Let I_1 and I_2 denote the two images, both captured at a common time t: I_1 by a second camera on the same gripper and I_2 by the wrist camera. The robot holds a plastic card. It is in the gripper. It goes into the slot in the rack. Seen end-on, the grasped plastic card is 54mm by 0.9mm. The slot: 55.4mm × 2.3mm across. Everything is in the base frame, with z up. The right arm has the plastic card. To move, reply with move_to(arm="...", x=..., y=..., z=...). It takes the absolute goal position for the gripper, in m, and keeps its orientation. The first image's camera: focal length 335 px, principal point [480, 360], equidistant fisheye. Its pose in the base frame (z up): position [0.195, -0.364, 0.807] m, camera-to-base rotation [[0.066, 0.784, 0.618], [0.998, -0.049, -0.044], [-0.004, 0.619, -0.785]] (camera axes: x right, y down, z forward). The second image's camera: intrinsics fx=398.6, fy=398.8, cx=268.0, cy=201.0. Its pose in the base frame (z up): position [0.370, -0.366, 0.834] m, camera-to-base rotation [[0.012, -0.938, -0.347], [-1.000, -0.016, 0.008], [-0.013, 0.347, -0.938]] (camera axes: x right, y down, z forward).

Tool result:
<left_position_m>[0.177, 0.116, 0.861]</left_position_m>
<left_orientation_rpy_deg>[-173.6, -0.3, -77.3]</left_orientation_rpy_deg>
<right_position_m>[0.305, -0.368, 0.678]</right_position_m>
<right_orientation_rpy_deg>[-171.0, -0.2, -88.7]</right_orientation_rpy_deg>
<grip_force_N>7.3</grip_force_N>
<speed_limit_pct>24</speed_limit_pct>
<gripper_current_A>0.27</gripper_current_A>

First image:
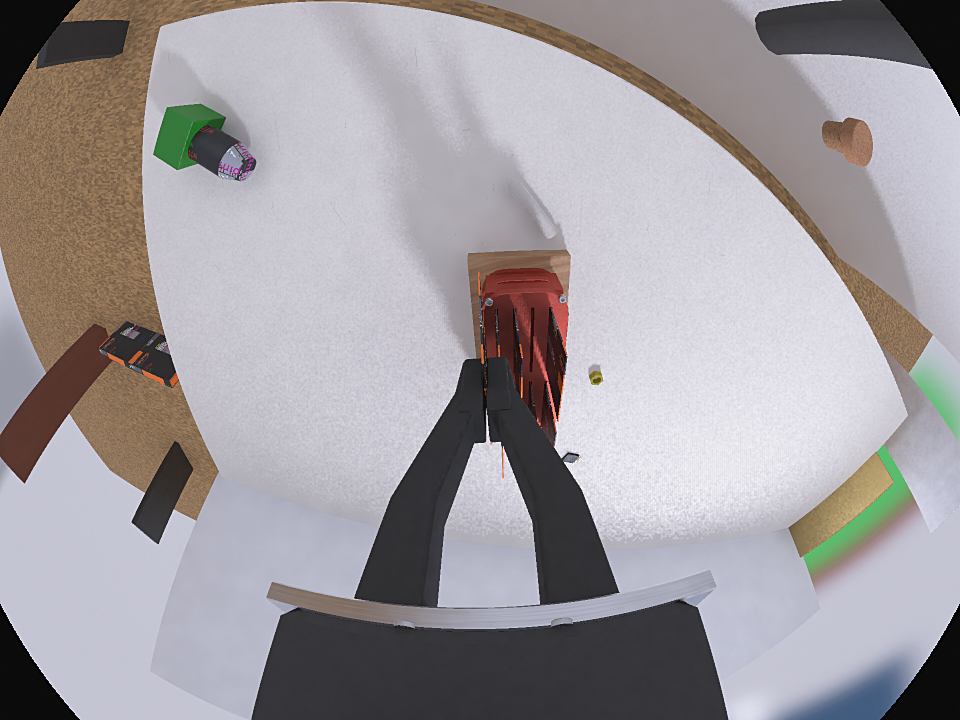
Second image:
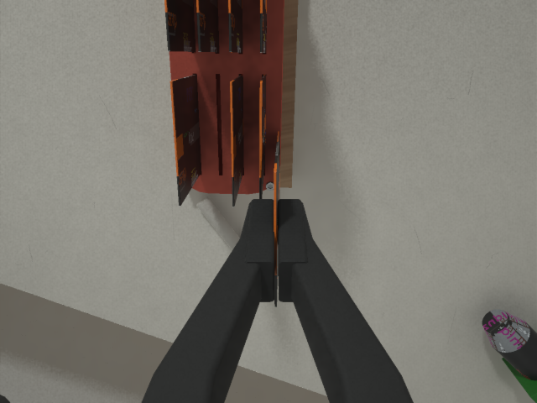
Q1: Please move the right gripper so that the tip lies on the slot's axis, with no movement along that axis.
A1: move_to(arm="right", x=0.334, y=-0.335, z=0.678)
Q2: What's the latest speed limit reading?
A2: 24%
